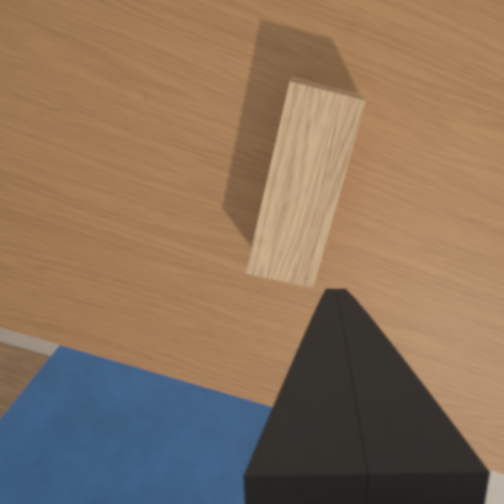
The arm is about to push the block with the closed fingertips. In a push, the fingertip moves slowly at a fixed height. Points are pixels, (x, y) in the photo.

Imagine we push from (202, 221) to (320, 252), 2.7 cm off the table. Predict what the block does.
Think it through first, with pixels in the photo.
In the photo, it goes mostly right.
The center of mass is at (302, 183).
The push's line passes below the center of mass.
Pushing right, below the center of mass, turns it counterclockwise.
Answer: It slides, and turns counterclockwise by about 35° (seen from above).
